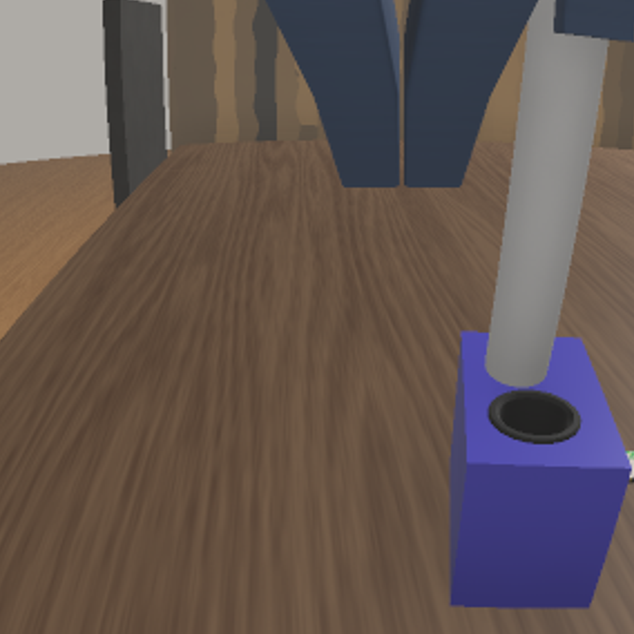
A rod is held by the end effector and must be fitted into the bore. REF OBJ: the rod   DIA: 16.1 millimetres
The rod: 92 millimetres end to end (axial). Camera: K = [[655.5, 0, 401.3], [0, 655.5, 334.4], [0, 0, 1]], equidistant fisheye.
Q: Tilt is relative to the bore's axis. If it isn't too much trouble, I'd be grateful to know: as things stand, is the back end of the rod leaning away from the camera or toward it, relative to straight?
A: Toward
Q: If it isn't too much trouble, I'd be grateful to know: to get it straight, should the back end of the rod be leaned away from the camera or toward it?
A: Away
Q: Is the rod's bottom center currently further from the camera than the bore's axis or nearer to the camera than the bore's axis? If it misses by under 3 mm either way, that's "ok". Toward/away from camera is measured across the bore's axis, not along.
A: Further
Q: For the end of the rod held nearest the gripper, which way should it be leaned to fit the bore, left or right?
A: left
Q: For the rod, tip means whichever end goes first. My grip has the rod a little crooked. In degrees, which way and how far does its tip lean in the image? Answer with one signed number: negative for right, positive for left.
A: 3°
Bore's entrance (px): [535, 412]
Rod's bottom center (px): [516, 366]
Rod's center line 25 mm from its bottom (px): [531, 282]
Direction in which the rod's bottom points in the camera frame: [-0.04, 0.81, 0.59]
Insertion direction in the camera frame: [-0.03, 0.90, 0.44]
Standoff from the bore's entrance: 2.8 mm
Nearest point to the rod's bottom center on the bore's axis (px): [536, 402]
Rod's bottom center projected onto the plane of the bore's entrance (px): [514, 376]
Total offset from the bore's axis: 17.4 mm
